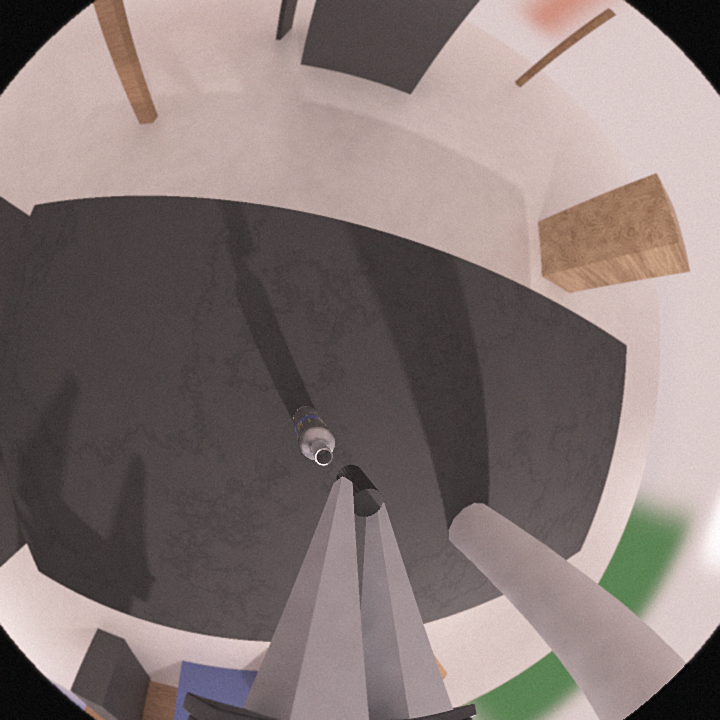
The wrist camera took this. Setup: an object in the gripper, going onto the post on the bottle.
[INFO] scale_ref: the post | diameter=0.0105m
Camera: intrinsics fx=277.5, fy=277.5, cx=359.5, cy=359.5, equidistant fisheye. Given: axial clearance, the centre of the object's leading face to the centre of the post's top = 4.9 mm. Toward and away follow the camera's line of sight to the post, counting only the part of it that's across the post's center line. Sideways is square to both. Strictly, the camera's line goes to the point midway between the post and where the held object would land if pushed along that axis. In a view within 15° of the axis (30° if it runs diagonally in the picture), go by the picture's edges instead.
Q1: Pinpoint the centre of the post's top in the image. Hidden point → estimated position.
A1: (323, 457)

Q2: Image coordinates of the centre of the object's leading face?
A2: (349, 477)

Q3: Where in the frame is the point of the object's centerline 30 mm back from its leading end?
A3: (366, 501)

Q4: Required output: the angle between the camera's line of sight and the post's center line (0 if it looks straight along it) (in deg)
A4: 22°

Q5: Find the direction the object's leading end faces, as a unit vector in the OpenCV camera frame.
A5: [-0.29, -0.01, 0.96]

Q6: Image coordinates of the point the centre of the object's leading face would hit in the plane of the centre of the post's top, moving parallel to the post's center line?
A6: (347, 473)

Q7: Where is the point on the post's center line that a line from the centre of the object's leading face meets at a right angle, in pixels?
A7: (325, 460)

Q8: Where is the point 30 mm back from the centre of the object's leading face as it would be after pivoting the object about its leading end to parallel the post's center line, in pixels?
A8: (366, 501)

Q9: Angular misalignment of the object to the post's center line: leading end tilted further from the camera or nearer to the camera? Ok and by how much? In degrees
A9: 0°

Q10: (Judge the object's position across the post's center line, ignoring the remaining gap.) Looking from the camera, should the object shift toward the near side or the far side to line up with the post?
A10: Near side

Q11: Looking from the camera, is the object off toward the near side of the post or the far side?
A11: Far side

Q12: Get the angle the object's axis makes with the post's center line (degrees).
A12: 0°
